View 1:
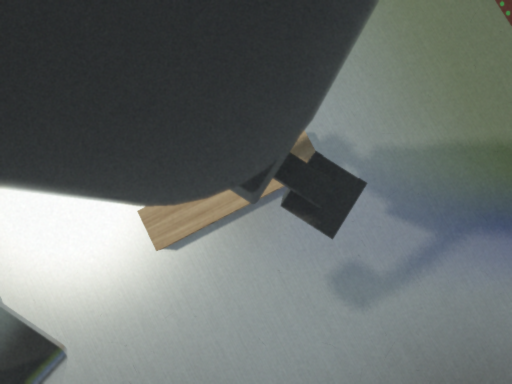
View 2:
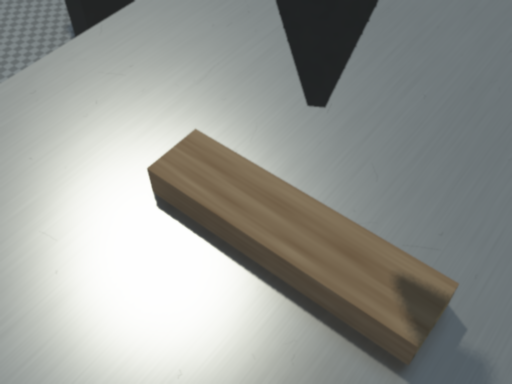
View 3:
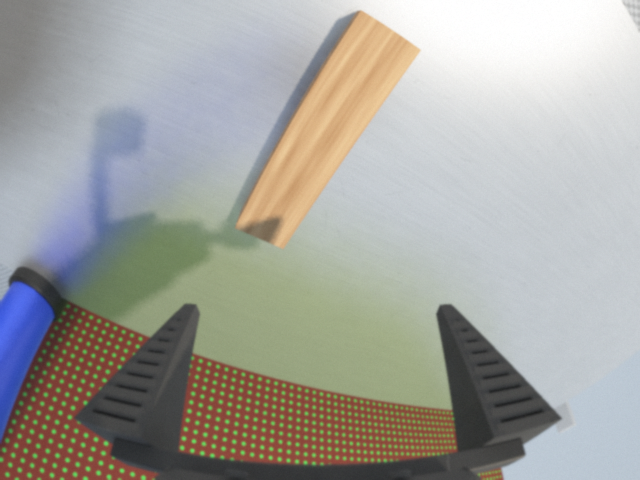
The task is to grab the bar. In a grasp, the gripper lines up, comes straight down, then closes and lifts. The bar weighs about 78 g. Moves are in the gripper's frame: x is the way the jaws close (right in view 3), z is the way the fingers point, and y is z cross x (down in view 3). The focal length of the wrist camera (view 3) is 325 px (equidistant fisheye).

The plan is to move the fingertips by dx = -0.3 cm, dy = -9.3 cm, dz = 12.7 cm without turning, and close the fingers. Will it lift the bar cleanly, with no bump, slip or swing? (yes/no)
no
